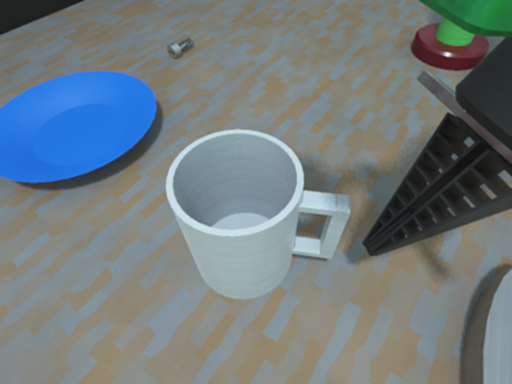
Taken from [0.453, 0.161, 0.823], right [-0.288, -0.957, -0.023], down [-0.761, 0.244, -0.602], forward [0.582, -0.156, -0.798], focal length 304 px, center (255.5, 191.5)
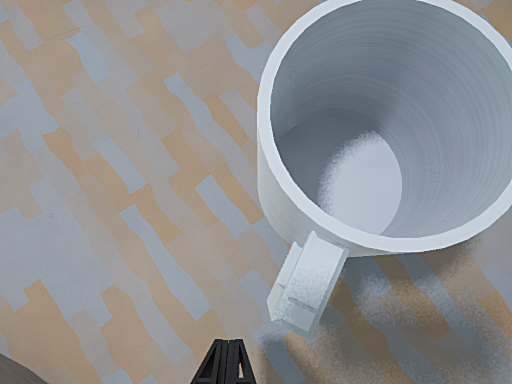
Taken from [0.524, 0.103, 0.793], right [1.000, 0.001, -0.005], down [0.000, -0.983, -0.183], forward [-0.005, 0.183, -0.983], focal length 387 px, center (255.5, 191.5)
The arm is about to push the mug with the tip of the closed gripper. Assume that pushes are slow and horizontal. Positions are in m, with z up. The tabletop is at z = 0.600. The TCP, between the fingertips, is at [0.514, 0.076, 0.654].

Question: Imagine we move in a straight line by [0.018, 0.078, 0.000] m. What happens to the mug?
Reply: It slides, and turns clockwise by about 30° (seen from above).

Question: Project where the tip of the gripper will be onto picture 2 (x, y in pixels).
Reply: [279, 127]

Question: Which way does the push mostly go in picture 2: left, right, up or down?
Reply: up

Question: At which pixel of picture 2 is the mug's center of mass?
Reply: [344, 175]

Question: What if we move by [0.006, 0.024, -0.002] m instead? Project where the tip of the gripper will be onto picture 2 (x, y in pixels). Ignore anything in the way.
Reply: [247, 273]

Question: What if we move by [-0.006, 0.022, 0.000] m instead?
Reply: [211, 280]

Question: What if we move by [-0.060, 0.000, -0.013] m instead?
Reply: [70, 339]
